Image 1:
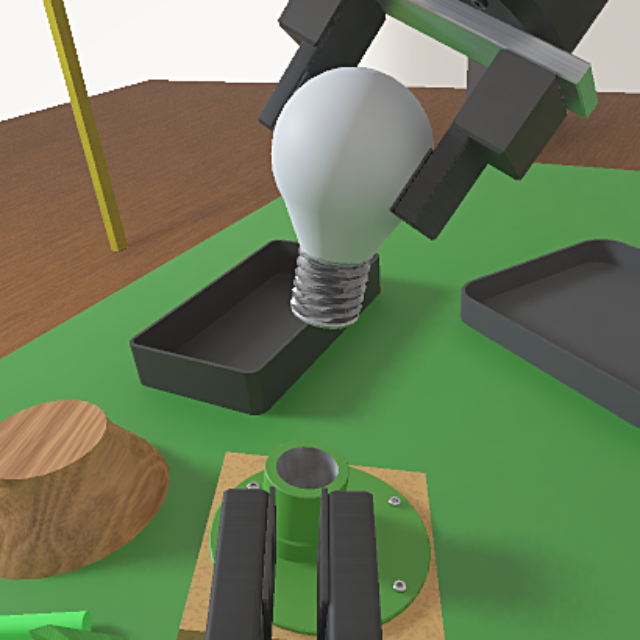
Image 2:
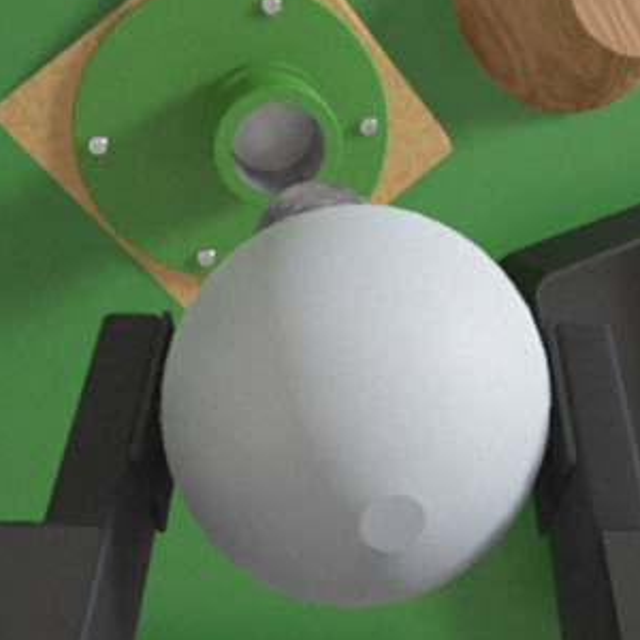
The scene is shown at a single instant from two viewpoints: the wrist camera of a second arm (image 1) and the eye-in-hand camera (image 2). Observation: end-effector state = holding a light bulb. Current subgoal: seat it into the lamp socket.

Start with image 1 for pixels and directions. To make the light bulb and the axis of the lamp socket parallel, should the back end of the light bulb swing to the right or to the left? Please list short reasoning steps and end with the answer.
Leading end at [324, 312]
50 mm back along its center line: [348, 177]
If it were straight, that would be at [340, 176]
The difference has a component of 8.3 px to the right
At about 3.09 px/mm, that's 8.3 / 3.09 = 2.7 mm
Its back end leans asin(2.7 / 50) = 3° that way, so its leading end points to the left
Final answer: Left
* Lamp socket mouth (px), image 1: [307, 467]
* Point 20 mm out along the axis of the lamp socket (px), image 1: [311, 431]
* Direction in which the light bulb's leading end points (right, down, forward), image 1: [-0.16, 0.82, 0.56]
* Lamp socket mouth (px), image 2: [279, 149]
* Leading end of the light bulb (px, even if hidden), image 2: [316, 238]
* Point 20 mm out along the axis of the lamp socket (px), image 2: [286, 167]
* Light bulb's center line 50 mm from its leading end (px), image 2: [350, 367]
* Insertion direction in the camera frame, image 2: [-0.24, -0.26, 0.93]
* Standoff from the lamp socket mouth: 76.5 mm
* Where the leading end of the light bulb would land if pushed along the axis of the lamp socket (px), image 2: [278, 148]
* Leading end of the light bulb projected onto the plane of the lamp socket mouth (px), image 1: [307, 467]
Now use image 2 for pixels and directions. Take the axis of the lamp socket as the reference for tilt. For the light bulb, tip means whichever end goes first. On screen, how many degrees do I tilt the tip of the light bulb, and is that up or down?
2°, down
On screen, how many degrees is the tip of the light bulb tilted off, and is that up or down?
2°, up
